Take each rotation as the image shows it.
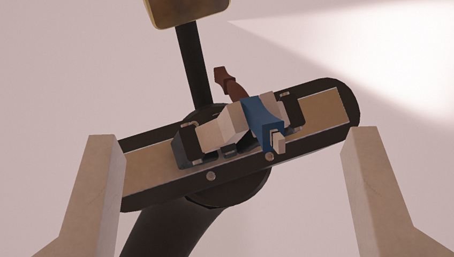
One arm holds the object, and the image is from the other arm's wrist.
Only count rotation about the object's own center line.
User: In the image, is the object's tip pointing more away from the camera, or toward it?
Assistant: toward

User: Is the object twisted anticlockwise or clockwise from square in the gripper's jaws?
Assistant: clockwise
